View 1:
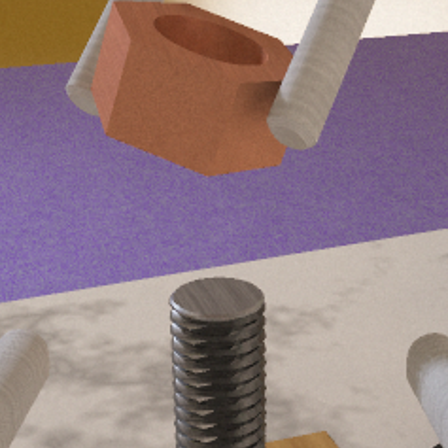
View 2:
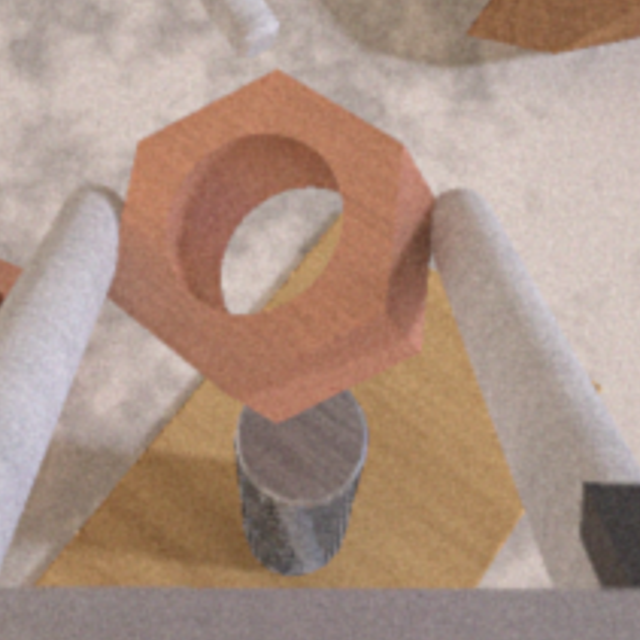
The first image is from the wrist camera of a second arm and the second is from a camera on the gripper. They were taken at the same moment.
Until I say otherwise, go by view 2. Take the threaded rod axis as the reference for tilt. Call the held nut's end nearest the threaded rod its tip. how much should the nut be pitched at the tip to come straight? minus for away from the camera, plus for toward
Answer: +6°

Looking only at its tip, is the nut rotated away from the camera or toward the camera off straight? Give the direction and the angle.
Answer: Away from the camera, 6°

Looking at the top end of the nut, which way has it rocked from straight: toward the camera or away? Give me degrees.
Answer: Toward the camera, 6°

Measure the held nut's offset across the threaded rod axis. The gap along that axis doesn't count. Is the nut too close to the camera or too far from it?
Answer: Too far

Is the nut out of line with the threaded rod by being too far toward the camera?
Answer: No

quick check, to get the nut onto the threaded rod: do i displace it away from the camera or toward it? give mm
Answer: toward the camera, 12.1 mm

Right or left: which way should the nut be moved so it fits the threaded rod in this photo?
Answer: right

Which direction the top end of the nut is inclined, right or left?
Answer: It is inclined to the left.

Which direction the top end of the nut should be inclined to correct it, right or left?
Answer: It should be inclined to the right.

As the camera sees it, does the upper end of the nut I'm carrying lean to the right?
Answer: No
